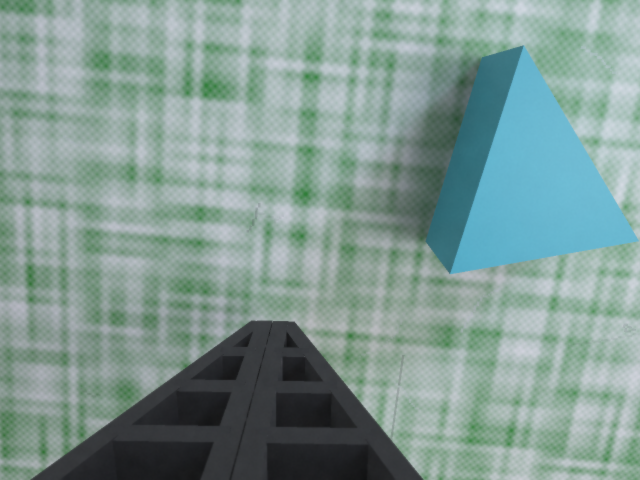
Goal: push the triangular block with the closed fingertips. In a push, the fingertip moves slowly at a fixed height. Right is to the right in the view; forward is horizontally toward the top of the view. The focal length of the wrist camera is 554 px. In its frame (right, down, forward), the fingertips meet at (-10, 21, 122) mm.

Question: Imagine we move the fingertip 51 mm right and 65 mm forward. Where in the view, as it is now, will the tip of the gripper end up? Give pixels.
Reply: (532, 21)

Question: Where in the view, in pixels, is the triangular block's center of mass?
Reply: (513, 181)

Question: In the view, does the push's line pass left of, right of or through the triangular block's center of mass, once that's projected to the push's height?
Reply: Left of it

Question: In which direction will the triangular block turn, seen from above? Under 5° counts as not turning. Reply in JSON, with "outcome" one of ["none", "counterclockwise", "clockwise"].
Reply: {"outcome": "clockwise"}

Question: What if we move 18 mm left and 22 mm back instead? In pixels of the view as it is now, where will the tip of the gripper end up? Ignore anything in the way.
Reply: (194, 424)

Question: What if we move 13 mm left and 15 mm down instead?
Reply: (226, 310)

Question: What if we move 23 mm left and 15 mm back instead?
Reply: (173, 397)
